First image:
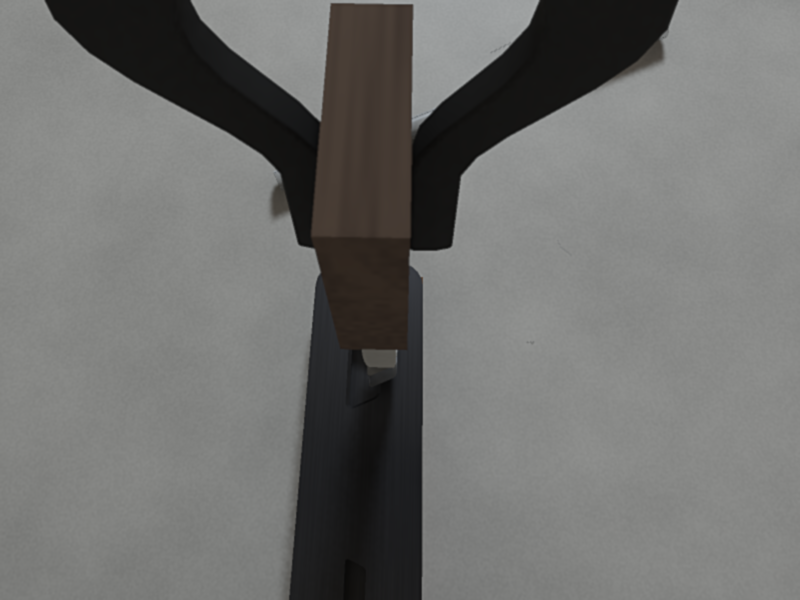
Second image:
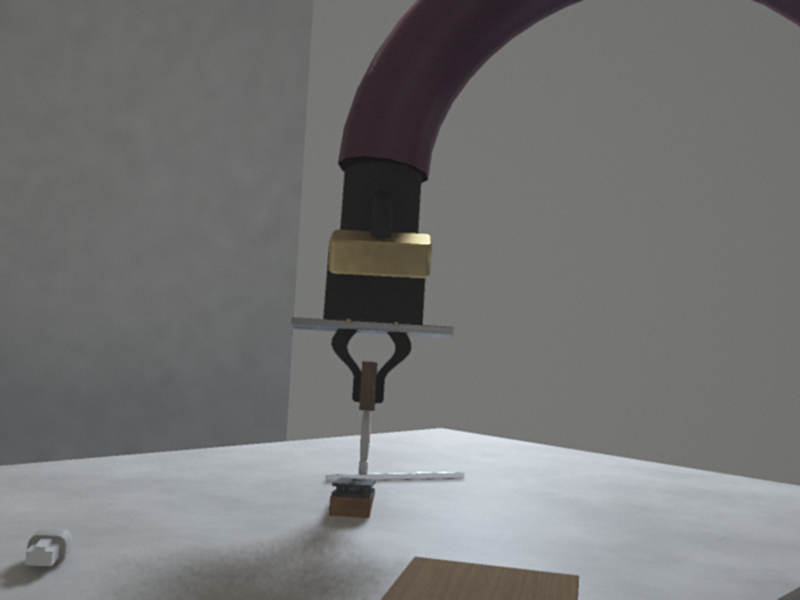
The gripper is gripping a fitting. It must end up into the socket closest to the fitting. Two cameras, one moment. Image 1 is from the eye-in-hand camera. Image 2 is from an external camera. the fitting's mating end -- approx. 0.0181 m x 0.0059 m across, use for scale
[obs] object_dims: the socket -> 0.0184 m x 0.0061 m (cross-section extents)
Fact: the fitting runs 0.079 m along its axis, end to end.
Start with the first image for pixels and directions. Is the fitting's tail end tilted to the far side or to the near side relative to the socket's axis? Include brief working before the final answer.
If it were straight, the fitting would be seen about 22° from end-on
It's seen about 19° from end-on
Its tail end leans 22 - 19 = 3° to the near side, so its leading end points to the far side
Answer: Near side
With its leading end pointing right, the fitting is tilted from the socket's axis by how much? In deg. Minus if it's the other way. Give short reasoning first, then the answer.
Leading end at (384, 348)
50 mm back along its center line: (376, 239)
If it were straight, that would be at (376, 227)
The difference has a component of 1.5 px left
At about 6.57 px/mm, that's 1.5 / 6.57 = 0.2 mm
Its tail end leans asin(0.2 / 50) = 0° that way
Answer: 0
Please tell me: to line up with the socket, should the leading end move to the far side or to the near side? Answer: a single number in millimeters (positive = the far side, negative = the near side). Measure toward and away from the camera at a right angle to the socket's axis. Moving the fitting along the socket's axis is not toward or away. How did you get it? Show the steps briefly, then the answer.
The first image: leading end at (384, 348), socket at (364, 366)
The second image: leading end at (362, 473), socket at (356, 479)
Let g be the gap along the axis, d the offset away from the first image's camera, and s the offset to the right in the first image
s ≈ 4.8 mm
In the first image it looks 3.2 mm out along the axis: 0.35 g + 0.94 d - 0.04 s = 3.2
In the second image it looks 4.4 mm out along the axis: 1.0 g + 0.04 d = 4.4
Solving: g = 4.3 mm, d = 2.0 mm
Answer: -2.0
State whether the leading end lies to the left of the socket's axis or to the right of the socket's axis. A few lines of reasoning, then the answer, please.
Leading end at (384, 348), socket at (364, 366)
Gap along the axis ≈ 4.3 mm
Pushed straight in, it lands at (384, 355)
Its miss has a component of 21.0 px right
Scale that way ≈ 4.42 px/mm
Offset = 21.0 / 4.42 = 4.8 mm
Answer: Right
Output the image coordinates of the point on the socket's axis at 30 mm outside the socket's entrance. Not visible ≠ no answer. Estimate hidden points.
(356, 309)
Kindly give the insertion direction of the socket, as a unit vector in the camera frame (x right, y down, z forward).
[-0.01, 0.44, 0.90]
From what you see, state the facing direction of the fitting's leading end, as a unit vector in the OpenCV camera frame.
[-0.01, 0.40, 0.92]
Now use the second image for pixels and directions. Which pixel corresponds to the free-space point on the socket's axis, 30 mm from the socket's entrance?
(358, 437)
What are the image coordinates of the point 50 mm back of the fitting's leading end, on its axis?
(367, 403)
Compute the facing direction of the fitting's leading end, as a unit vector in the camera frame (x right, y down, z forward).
[-0.06, 0.99, -0.11]
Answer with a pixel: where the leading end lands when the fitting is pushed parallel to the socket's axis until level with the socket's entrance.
(362, 480)
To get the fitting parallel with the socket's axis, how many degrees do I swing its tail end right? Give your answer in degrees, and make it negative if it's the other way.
0
